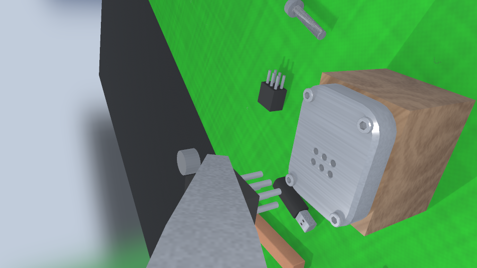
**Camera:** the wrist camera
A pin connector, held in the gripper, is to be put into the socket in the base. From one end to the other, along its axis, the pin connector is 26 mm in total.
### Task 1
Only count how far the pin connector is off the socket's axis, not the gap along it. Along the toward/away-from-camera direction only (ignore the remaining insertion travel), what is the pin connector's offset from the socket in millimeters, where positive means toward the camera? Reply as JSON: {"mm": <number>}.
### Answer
{"mm": 13.3}

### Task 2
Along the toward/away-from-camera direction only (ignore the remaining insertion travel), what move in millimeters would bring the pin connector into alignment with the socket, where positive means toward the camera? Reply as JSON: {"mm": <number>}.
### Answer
{"mm": -13.3}

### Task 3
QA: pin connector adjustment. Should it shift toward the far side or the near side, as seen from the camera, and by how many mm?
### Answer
Far side, 13.3 mm

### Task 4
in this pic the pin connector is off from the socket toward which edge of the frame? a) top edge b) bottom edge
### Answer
b

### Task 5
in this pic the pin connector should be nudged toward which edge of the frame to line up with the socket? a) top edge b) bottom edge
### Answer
a

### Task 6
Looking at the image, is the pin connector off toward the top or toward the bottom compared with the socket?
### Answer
It's off toward the bottom of the image.
